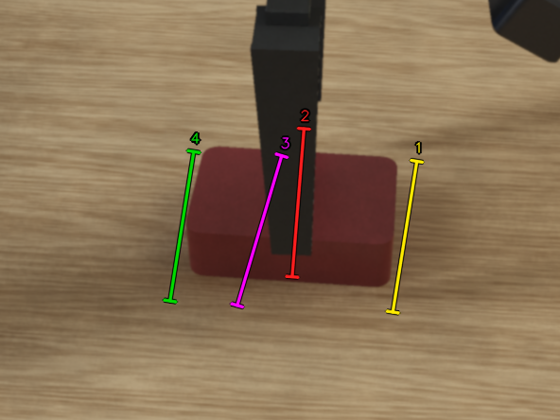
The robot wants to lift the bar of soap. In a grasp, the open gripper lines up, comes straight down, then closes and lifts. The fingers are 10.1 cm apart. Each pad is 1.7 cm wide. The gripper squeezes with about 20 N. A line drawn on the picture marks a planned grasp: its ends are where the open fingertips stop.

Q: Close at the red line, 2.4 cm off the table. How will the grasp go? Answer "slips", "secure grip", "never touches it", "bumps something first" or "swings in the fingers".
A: secure grip
